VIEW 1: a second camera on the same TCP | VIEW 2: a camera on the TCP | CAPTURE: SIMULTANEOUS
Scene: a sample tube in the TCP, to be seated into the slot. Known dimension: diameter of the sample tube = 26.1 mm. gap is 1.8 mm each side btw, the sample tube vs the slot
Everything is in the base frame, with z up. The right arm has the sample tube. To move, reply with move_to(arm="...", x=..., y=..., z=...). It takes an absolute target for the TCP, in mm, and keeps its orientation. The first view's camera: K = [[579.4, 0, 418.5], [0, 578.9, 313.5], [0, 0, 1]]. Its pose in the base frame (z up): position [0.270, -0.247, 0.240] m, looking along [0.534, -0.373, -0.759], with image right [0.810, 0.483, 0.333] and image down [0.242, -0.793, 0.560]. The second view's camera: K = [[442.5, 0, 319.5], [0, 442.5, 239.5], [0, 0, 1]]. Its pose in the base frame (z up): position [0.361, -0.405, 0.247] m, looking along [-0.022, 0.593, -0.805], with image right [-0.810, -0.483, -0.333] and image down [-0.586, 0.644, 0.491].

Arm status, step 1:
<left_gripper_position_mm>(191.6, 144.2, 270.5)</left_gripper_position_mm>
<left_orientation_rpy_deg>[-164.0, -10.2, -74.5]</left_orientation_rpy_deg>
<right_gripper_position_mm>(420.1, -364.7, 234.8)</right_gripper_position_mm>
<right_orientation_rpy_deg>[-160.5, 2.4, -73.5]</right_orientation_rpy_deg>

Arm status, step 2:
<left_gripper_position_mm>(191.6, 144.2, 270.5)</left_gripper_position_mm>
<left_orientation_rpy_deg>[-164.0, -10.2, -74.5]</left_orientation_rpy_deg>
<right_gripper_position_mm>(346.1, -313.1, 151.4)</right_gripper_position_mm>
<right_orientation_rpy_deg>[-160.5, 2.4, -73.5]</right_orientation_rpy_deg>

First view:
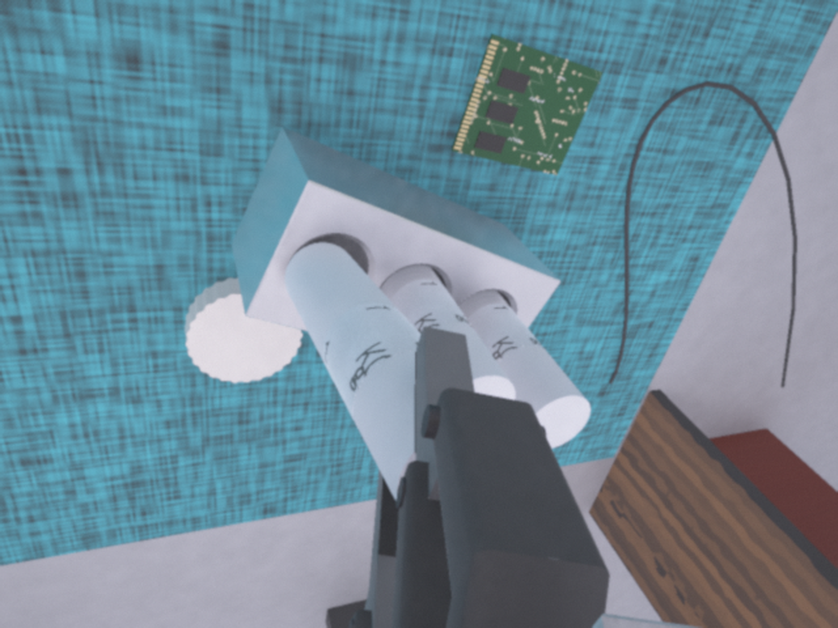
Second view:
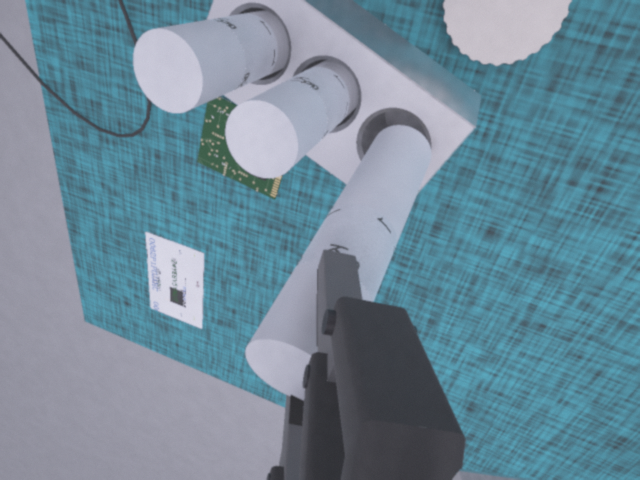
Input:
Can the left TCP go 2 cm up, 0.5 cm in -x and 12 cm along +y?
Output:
move_to(arm="left", x=186.6, y=264.2, z=290.5)

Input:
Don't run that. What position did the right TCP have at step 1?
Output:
(420.1, -364.7, 234.8)

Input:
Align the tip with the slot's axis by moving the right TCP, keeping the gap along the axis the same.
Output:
move_to(arm="right", x=350.8, y=-311.8, z=151.4)
